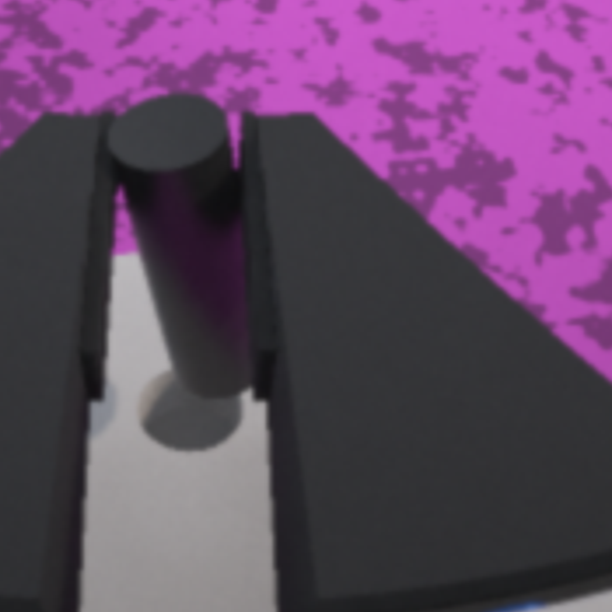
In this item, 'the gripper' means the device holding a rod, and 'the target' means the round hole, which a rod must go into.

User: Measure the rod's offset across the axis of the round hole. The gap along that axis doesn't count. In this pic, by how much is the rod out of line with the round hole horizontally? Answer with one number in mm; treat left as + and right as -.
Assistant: -4 mm
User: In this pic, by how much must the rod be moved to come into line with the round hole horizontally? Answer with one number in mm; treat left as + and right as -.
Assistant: +4 mm
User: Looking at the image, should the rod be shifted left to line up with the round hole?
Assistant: Yes
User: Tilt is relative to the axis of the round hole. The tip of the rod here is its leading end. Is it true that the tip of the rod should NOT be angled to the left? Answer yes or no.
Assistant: no
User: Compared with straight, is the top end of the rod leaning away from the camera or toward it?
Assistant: Away
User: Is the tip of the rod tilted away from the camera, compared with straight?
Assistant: No
